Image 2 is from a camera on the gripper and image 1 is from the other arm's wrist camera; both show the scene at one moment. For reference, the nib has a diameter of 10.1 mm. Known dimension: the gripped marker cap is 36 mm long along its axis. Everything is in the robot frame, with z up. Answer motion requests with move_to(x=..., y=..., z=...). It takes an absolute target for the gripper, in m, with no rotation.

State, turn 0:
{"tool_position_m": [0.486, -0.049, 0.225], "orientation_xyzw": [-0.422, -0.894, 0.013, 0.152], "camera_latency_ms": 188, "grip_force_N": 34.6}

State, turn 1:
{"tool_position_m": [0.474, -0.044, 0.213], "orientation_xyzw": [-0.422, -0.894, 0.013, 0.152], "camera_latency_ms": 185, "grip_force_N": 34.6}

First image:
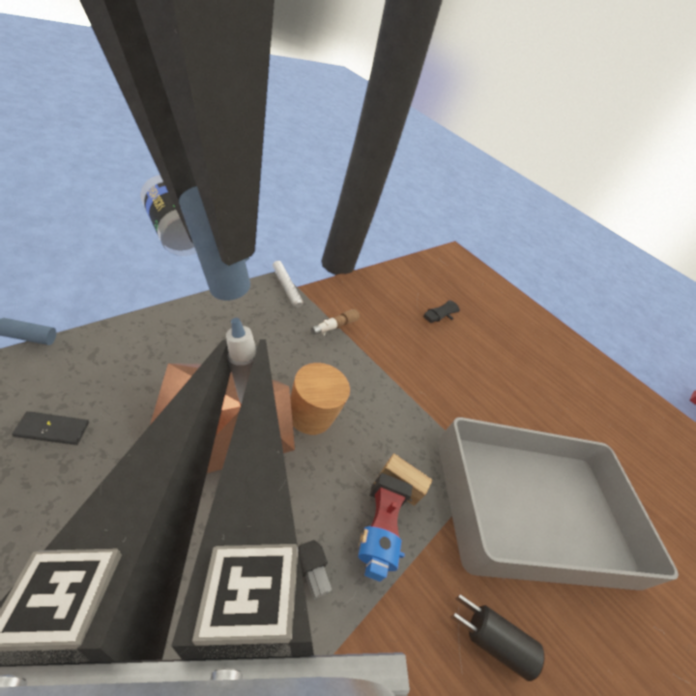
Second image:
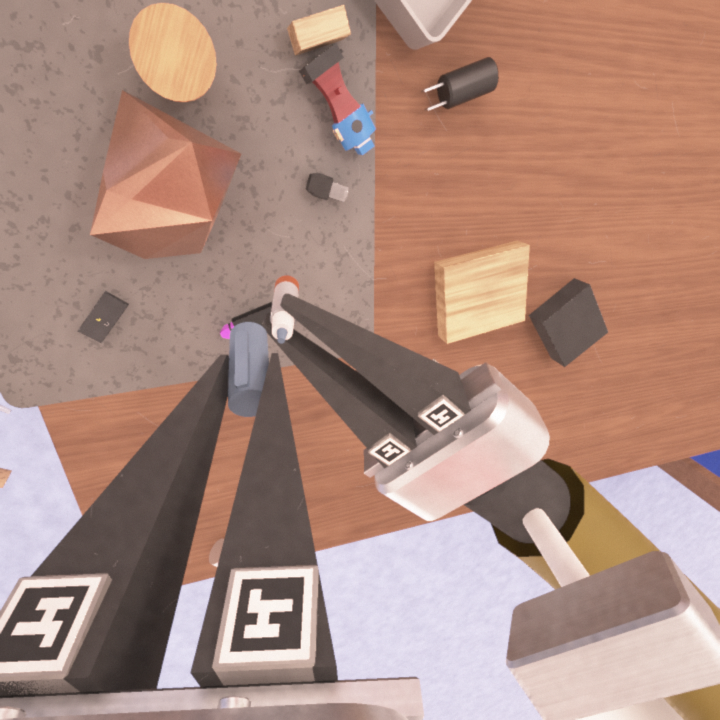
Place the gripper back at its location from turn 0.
move_to(x=0.486, y=-0.049, z=0.225)
